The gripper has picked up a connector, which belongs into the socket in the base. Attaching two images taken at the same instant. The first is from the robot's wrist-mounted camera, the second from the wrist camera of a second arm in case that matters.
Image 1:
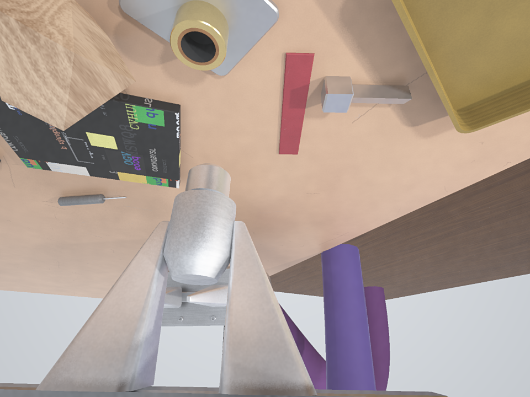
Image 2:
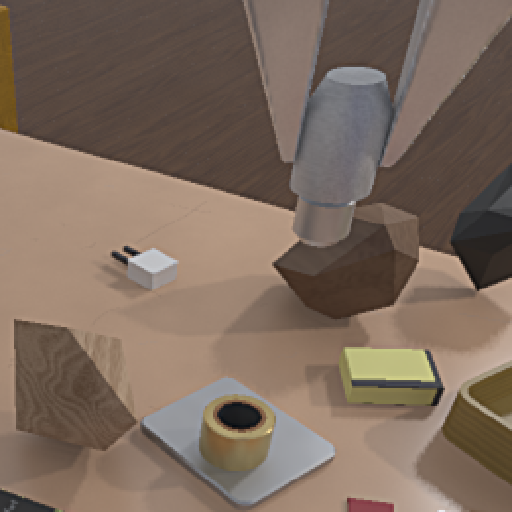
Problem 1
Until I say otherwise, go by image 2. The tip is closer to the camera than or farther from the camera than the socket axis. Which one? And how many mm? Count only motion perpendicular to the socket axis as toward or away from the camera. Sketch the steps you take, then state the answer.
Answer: Image 2: tip at (318, 238), socket at (239, 415)
Image 1: tip at (210, 171), socket at (198, 47)
Let g be the gap along the axis, d the offset away from image 2's camera, and s the offset to the right in image 2
s ≈ 12.7 mm
In image 2 it looks 51.9 mm out along the axis: 0.79 g + 0.61 d - 0.02 s = 51.9
In image 1 it looks 39.1 mm out along the axis: 0.61 g - 0.76 d - 0.23 s = 39.1
Solving: g = 67.1 mm, d = -1.4 mm
Final answer: closer, 1.4 mm
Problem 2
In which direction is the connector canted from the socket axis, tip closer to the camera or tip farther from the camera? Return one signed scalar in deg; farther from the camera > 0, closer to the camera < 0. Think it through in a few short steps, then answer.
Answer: If it were straight, the connector would be seen about 65° from end-on
It's seen about 66° from end-on
Its tail end leans 66 - 65 = 1° farther from the camera, so its tip points closer to the camera
Final answer: -1
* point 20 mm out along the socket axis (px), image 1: (192, 77)
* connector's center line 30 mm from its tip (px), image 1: (199, 249)
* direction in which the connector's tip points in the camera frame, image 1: [0.03, -0.87, 0.48]
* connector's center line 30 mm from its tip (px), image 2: (345, 120)
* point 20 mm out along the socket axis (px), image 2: (248, 368)
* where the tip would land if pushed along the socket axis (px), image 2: (274, 424)
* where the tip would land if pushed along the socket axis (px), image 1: (225, 53)
